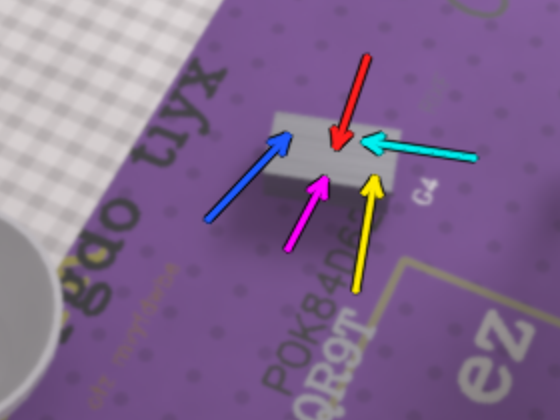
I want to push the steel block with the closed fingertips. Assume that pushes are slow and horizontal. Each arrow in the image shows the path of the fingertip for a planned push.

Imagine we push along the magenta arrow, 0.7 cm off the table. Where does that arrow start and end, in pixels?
From (287, 249) to (324, 179)

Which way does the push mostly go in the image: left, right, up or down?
up

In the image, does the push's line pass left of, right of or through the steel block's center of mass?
Through it

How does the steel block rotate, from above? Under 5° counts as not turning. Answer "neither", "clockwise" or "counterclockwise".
neither
